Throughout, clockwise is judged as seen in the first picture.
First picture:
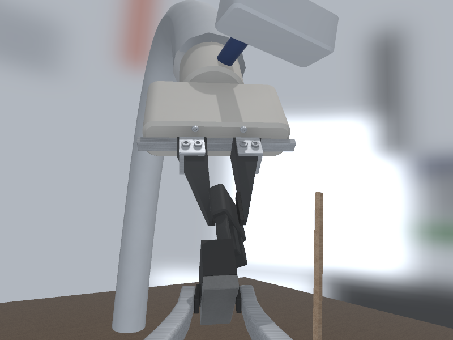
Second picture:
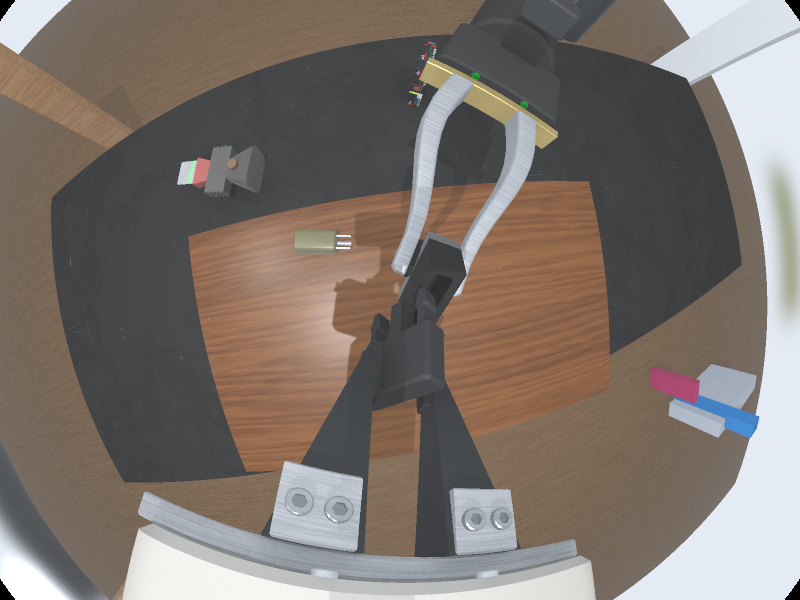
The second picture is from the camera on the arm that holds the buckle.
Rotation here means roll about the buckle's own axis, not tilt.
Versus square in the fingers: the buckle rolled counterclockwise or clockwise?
Counterclockwise
